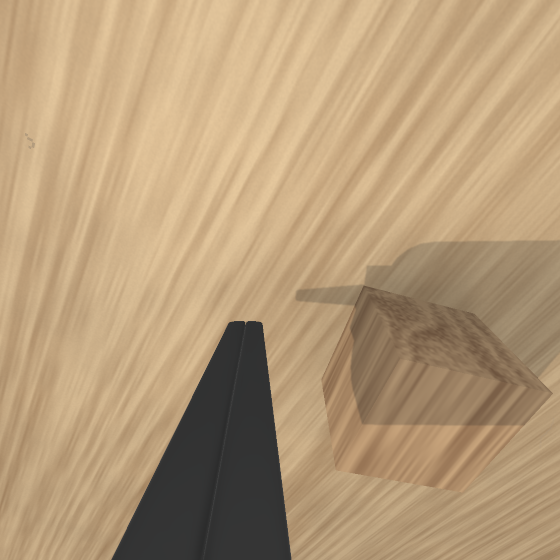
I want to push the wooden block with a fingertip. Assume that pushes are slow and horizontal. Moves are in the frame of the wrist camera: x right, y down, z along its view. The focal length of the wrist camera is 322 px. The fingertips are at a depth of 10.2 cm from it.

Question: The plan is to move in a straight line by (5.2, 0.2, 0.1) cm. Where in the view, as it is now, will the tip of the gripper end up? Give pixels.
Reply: (409, 331)

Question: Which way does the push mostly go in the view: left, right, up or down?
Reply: right

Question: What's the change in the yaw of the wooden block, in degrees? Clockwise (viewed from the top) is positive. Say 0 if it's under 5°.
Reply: 28

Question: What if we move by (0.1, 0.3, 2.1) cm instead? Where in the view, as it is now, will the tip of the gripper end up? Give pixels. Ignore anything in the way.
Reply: (254, 325)

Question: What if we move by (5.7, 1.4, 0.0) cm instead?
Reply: (428, 369)

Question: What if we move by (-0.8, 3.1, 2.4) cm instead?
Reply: (231, 396)
